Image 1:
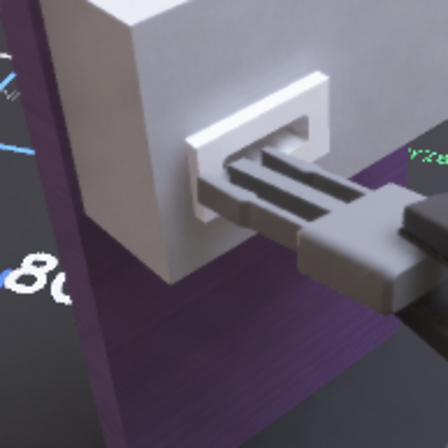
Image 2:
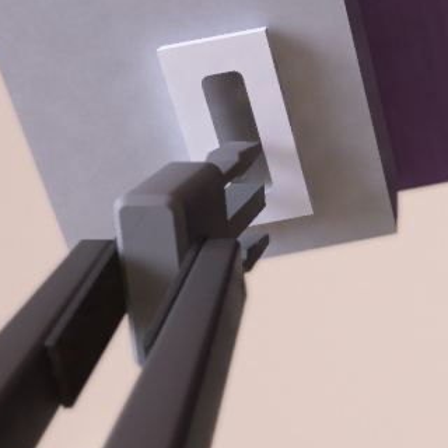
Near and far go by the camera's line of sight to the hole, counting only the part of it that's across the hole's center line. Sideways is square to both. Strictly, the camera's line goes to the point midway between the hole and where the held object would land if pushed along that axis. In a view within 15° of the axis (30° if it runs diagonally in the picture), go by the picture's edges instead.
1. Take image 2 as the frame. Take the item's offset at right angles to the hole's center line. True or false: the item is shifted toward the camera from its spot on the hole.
False
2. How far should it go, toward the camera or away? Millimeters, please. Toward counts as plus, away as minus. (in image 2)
+6.9 mm
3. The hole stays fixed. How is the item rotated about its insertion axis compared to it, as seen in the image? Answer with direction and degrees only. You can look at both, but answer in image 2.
clockwise 10.1 degrees
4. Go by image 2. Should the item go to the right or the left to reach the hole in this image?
The left
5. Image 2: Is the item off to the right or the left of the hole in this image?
The right
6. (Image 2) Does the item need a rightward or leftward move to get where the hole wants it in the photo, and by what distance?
Leftward, 5.0 mm
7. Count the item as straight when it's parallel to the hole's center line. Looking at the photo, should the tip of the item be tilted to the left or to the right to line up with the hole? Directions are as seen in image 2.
To the left.
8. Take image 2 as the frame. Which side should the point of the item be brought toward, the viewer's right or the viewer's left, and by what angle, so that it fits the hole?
The viewer's left, 7.6°
